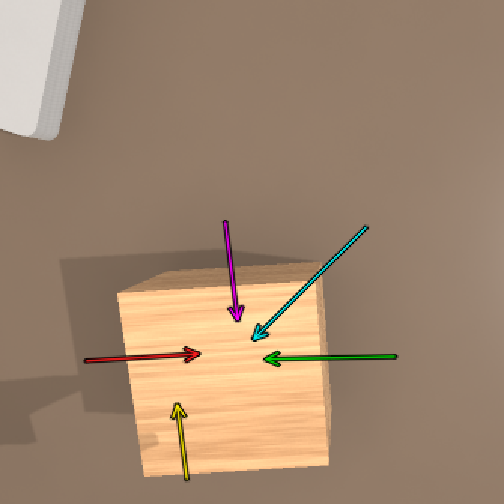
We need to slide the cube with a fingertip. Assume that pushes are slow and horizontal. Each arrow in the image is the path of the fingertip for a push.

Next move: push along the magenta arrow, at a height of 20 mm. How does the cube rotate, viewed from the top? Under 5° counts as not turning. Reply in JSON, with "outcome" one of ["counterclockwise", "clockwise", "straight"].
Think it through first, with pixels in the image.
The push goes from (225, 221) to (237, 319).
In the image, it goes mostly down.
The center of mass is at (240, 359). Projected to the push's height, it's at (245, 352).
The push's line passes through the center of mass.
Pushing down, through the center of mass, slides it with almost no turn.
Answer: {"outcome": "straight"}
